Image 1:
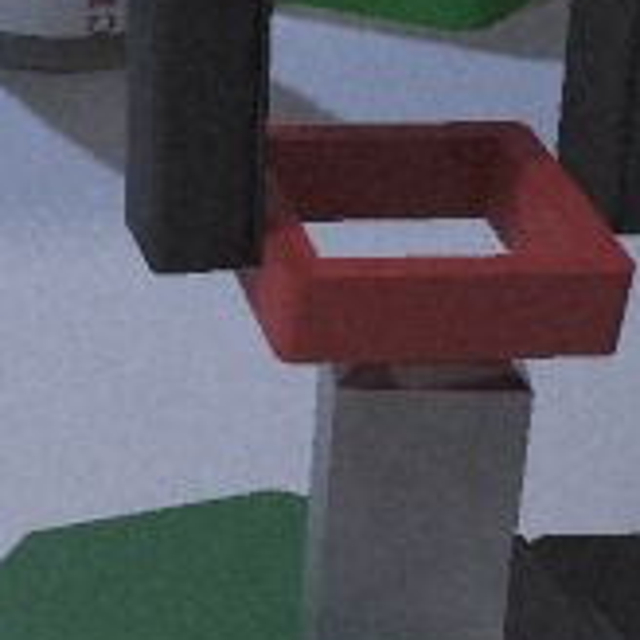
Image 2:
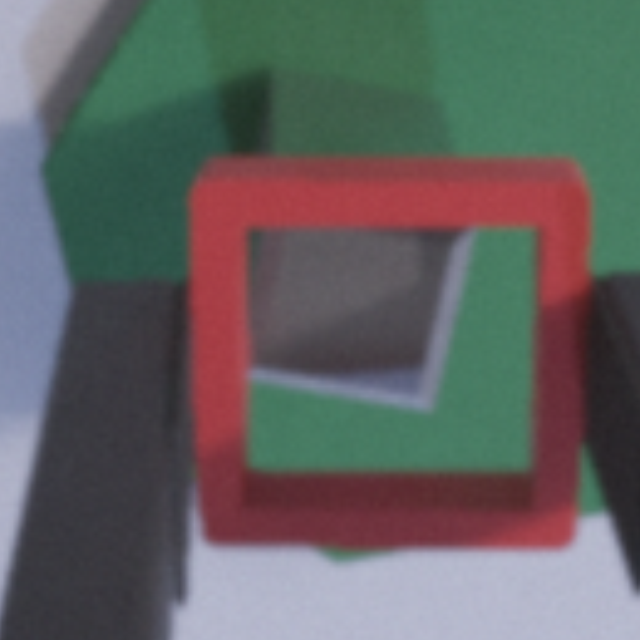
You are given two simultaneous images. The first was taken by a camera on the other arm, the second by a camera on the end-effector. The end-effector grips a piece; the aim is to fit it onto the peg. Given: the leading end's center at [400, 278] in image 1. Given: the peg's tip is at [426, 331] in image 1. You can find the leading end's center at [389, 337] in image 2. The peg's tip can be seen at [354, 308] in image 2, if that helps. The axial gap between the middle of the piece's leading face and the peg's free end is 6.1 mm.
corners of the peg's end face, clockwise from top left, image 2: [288, 215], [454, 246], [418, 397], [257, 369]
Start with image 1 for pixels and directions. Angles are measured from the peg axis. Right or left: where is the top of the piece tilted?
right
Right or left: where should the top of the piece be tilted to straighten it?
left
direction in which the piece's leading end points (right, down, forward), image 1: [-0.01, 0.83, 0.55]
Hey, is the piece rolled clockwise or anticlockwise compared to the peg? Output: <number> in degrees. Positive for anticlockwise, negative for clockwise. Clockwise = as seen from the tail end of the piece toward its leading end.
12
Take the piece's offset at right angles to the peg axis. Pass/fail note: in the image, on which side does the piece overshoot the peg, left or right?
Left
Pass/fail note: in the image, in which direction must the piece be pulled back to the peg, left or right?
Right
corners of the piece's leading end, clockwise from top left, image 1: [200, 207], [509, 201], [621, 357], [277, 366]
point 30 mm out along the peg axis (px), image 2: [367, 439]
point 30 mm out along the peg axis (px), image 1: [451, 62]
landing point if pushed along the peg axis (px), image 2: [386, 314]
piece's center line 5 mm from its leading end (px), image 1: [407, 236]
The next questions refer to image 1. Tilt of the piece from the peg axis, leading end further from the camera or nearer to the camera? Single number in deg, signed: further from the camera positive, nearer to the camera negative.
3
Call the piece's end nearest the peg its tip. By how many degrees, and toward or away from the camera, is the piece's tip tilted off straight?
3 degrees, away from the camera.
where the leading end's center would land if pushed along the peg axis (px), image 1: [395, 330]
